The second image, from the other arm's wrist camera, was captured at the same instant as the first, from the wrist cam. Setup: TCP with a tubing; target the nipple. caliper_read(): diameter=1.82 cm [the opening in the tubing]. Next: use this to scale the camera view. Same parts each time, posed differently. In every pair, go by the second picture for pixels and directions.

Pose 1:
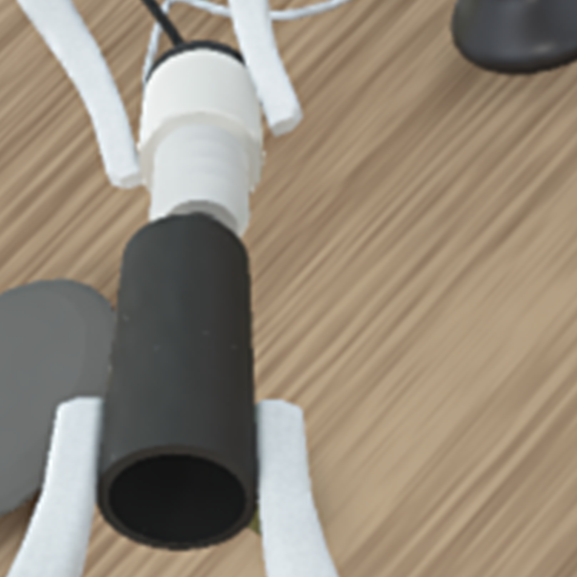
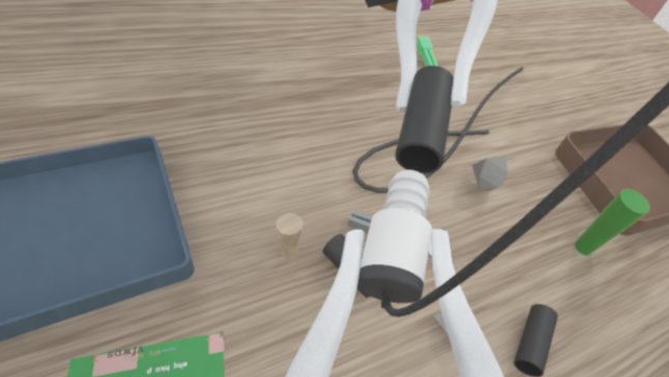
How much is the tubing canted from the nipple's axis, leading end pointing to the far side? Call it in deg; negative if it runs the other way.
0.0
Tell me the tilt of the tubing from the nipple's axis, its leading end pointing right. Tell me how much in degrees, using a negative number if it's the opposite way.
0.0
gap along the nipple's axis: 10.6 mm

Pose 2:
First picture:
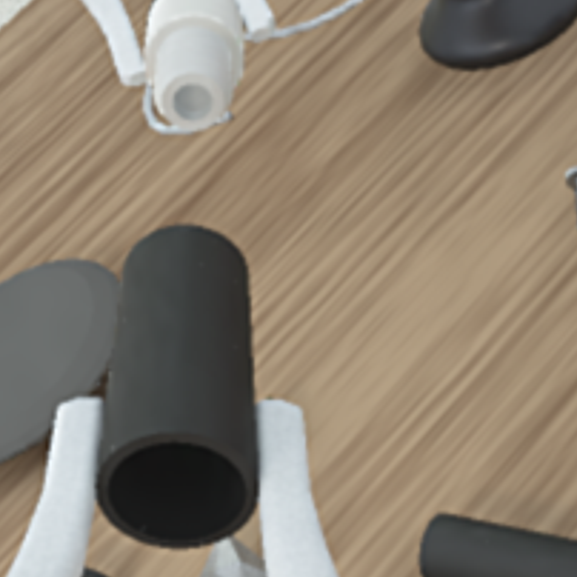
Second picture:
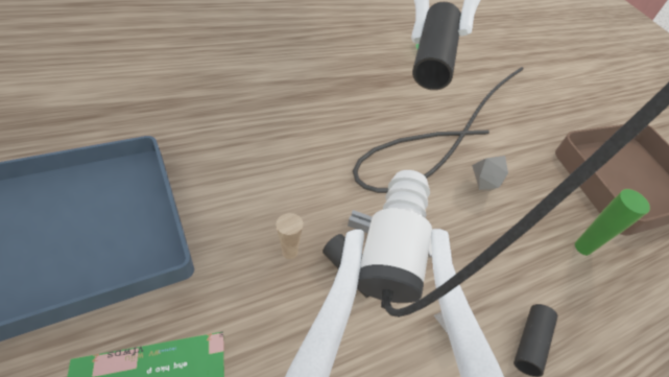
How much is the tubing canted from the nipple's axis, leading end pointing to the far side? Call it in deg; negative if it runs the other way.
0.0
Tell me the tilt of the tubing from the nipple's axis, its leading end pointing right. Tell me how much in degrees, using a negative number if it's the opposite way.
0.0
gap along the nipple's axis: 68.7 mm

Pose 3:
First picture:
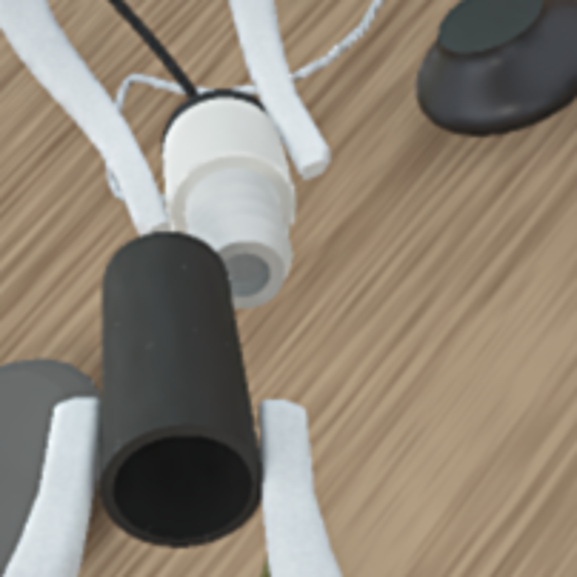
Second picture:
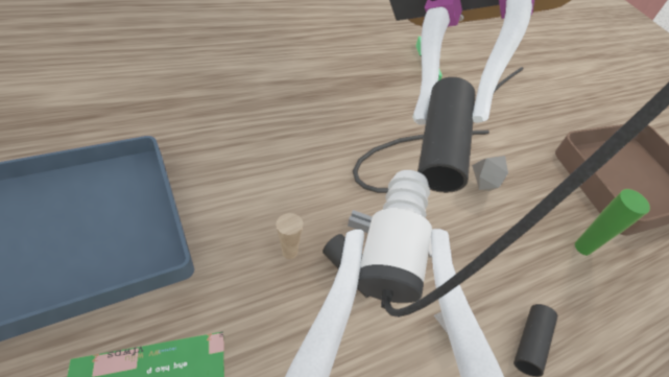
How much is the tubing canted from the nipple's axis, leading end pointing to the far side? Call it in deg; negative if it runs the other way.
1.9
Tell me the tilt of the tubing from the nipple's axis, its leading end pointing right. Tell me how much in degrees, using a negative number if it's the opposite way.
1.1
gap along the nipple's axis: 0.6 mm
